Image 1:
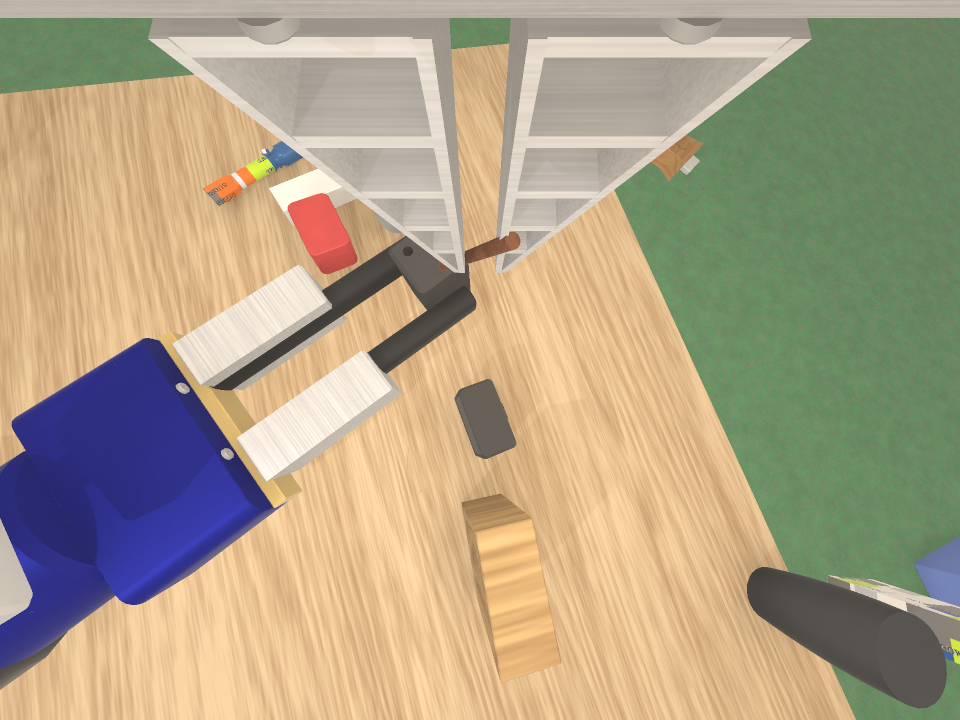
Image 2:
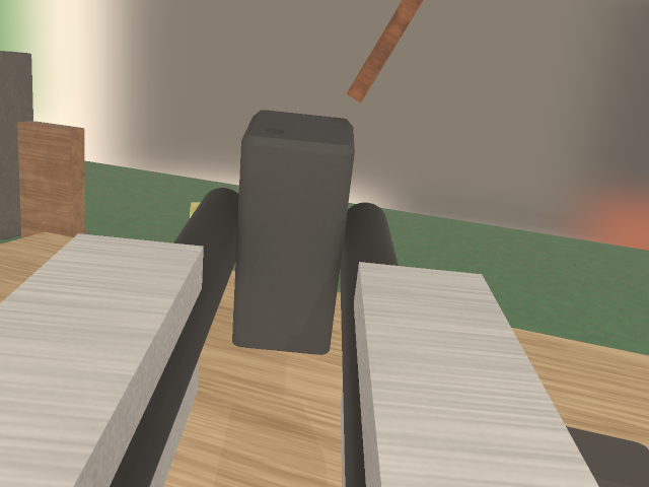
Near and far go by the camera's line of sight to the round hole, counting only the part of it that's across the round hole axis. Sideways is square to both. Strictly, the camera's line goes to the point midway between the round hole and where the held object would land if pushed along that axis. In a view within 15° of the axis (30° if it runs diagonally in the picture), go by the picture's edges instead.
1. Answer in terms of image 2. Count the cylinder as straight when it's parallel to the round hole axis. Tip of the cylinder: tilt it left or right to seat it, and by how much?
Right by 25°
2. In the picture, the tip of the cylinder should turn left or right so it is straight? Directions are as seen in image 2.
right
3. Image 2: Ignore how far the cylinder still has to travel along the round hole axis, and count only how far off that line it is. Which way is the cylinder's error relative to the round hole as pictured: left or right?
Right
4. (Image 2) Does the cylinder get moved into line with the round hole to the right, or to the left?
left
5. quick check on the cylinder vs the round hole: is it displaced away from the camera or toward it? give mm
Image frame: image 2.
away from the camera, 6.6 mm
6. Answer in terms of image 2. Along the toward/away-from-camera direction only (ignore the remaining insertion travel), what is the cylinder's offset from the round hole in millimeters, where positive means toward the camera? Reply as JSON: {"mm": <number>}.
{"mm": -6.6}
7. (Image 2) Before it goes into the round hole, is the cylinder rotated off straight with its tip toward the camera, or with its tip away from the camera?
It's rotated with its tip toward the camera.
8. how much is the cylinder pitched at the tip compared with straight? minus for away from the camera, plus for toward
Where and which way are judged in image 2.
+8°
